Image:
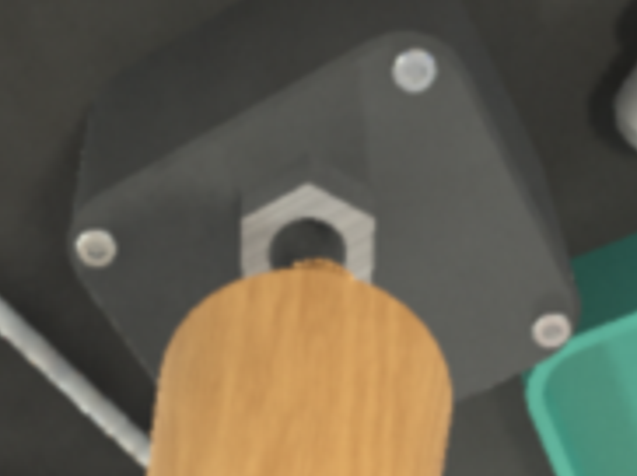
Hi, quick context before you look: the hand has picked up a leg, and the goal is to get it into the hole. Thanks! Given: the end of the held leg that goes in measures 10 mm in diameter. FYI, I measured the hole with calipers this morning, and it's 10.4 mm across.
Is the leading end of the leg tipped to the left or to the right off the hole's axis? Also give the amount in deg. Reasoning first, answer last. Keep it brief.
Leading end at (319, 297)
30 mm back along its center line: (297, 449)
If it were straight, that would be at (328, 449)
The difference has a component of 30.3 px to the left
At about 10.04 px/mm, that's 30.3 / 10.04 = 3.0 mm
Its tail end leans asin(3.0 / 30) = 6° that way, so its leading end points to the right
Final answer: Right, 6 degrees
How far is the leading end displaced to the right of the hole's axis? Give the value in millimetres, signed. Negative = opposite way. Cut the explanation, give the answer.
1.2
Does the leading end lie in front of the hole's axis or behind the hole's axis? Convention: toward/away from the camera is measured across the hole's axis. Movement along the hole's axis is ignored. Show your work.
Leading end at (319, 297), hole at (307, 254)
Gap along the axis ≈ 29.6 mm
Pushed straight in, it lands at (312, 178)
Its miss has a component of 75.5 px toward the viewer
Scale that way ≈ 7.2 px/mm
Offset = 75.5 / 7.2 = 10.5 mm
Final answer: In front
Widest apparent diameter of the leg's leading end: 85 px
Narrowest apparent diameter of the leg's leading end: 75 px
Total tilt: 6 degrees
